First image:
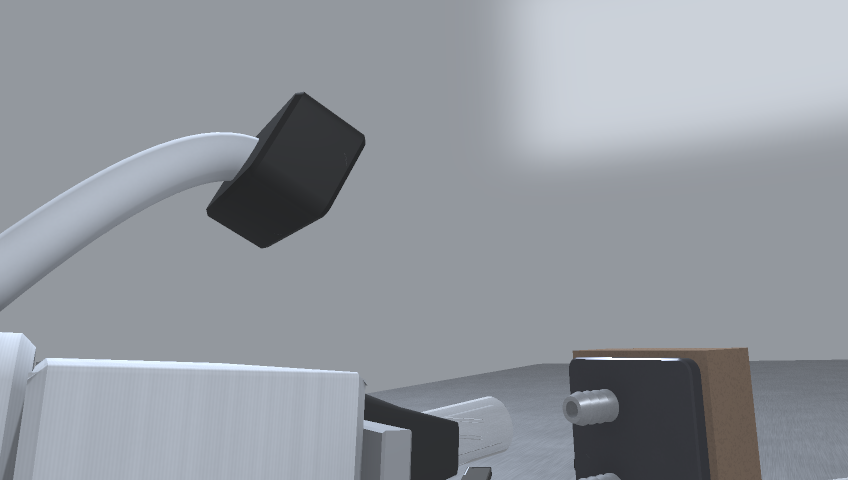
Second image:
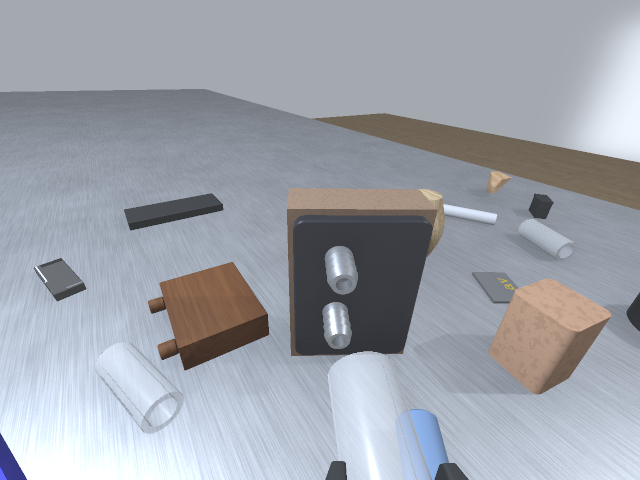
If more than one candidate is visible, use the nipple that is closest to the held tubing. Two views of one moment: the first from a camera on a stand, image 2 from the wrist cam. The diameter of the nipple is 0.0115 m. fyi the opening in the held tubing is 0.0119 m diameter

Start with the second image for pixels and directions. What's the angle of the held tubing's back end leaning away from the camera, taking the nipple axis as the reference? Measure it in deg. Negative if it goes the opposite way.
6
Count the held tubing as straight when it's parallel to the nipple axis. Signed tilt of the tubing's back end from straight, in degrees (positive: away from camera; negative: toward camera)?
+6°
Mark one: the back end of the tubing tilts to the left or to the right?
right
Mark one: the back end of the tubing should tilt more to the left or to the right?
left
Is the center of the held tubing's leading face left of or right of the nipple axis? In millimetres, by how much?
0.3 mm right
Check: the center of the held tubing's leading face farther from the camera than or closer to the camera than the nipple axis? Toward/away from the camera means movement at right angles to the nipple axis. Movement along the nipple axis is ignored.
Farther
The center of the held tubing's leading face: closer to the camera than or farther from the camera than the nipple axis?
Farther
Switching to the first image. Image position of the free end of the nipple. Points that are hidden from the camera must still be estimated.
(571,409)
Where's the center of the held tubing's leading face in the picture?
(494,424)
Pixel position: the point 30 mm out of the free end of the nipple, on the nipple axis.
(502,417)
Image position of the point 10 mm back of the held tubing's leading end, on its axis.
(470,430)
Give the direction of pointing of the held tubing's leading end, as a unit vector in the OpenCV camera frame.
[0.81, -0.04, 0.59]
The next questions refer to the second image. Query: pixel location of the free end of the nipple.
(343,284)
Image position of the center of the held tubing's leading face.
(360,371)
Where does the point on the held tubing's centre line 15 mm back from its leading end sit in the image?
(375,434)
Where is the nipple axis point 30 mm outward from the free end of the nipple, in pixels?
(356,354)
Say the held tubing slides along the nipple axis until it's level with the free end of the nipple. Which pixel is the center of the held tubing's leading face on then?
(345,287)
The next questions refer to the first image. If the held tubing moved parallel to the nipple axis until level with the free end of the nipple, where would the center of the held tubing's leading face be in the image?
(573,414)
